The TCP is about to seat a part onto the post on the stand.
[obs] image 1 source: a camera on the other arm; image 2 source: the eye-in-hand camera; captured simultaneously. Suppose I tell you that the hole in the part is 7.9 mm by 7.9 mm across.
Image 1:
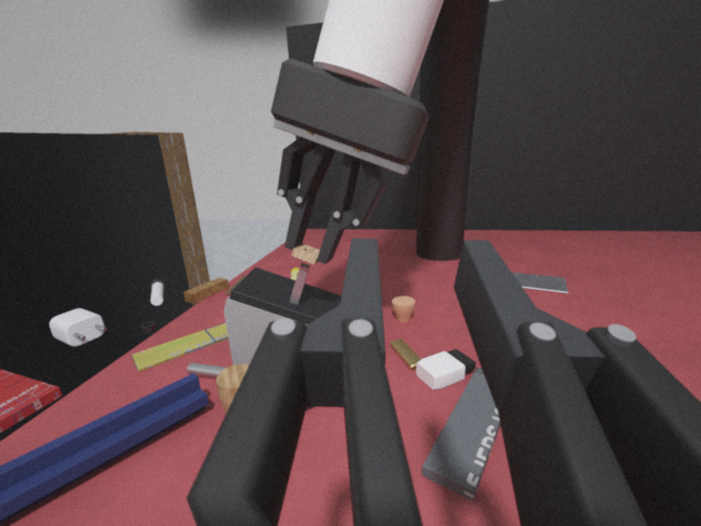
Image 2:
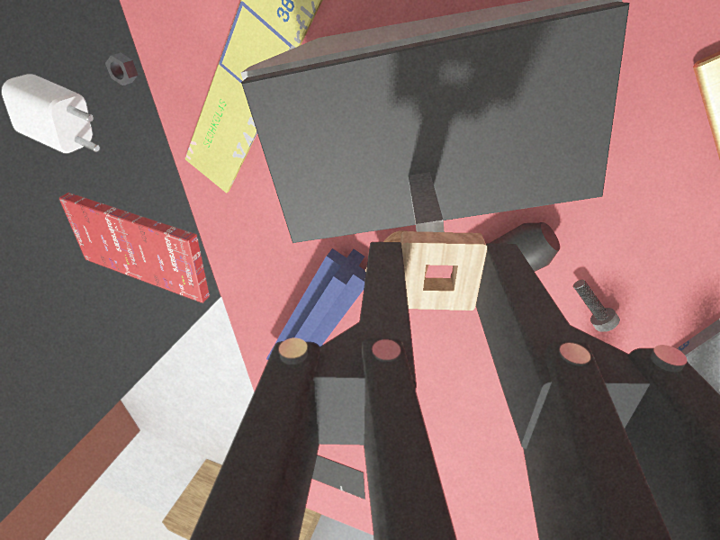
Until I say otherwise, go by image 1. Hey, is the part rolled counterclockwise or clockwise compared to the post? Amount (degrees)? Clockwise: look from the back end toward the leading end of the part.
10.9° clockwise
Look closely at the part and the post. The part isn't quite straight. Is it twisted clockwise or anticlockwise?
clockwise
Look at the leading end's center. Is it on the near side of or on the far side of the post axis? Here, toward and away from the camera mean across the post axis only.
Near side
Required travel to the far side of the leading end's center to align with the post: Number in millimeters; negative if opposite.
4
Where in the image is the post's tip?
(305, 265)
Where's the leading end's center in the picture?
(307, 257)
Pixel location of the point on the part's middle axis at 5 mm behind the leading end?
(309, 251)
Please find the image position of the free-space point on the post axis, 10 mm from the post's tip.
(308, 254)
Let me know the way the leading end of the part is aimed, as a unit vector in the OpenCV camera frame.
[-0.30, 0.90, 0.33]
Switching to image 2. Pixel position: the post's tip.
(430, 233)
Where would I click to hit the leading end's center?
(437, 265)
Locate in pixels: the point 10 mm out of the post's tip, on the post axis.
(435, 253)
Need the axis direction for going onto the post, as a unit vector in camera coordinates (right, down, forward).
[0.03, -0.57, 0.82]
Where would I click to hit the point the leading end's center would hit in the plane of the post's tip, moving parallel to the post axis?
(433, 247)
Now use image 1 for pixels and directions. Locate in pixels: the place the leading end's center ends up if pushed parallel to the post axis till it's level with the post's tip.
(304, 267)
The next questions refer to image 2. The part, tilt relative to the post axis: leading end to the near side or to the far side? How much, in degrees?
0.2° to the far side
